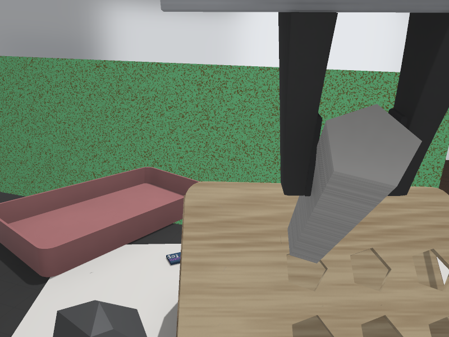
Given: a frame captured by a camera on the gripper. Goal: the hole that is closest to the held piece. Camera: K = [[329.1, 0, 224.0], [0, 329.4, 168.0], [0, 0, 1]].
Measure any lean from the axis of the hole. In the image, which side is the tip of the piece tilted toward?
Right

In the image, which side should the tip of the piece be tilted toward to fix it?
Left

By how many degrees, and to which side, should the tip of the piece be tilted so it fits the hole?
8° to the left

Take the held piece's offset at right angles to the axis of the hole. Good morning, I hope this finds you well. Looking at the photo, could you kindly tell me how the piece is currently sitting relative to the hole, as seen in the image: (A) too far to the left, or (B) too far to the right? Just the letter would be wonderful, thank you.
A

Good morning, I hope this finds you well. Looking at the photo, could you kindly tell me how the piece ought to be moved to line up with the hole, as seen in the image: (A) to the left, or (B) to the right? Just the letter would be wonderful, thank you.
B

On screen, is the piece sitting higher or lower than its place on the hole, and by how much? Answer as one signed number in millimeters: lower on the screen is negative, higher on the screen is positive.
+9.6 mm

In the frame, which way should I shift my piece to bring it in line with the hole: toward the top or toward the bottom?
bottom
